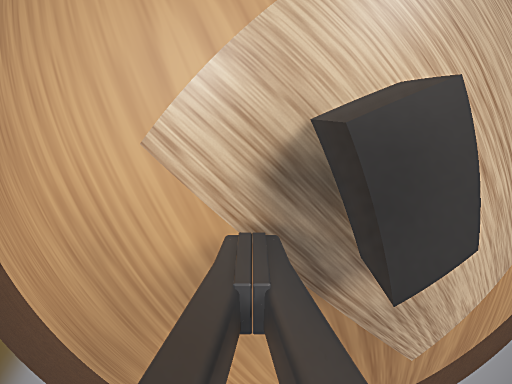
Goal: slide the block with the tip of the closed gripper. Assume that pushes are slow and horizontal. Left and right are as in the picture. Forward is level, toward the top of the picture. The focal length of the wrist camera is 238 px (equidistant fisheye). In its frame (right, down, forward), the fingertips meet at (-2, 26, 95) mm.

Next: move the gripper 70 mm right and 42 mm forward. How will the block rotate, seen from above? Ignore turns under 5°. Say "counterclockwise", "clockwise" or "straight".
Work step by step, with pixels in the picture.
The push goes from (252, 256) to (419, 159).
In the picture, it goes mostly right.
The center of mass is at (408, 187). Projected to the push's height, it's at (404, 185).
The push's line passes above the center of mass.
Pushing right, above the center of mass, turns it clockwise.
Answer: clockwise

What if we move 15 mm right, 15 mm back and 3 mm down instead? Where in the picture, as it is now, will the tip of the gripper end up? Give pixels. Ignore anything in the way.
(286, 278)
